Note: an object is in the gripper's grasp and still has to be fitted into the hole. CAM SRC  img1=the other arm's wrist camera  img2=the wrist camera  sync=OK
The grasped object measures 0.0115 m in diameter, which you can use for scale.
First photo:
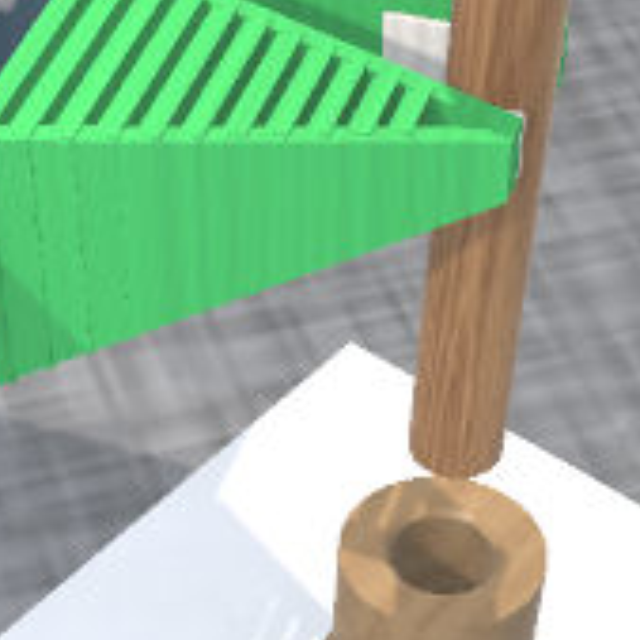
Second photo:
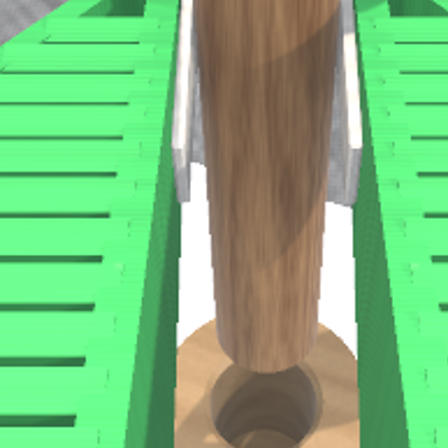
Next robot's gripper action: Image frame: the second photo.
It's lined up and straight, so slide it straight in.
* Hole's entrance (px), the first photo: [442, 550]
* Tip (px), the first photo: [455, 444]
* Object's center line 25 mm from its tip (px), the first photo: [476, 278]
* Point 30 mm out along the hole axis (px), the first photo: [465, 369]
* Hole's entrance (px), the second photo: [263, 400]
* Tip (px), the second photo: [266, 325]
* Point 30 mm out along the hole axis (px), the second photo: [262, 271]
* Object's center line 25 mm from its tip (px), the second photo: [266, 194]
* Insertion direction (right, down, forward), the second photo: [0.00, 0.67, 0.74]
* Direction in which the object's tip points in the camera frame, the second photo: [0.00, 0.67, 0.74]
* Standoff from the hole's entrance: 18.6 mm
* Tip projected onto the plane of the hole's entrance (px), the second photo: [266, 399]
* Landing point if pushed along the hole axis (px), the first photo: [442, 553]
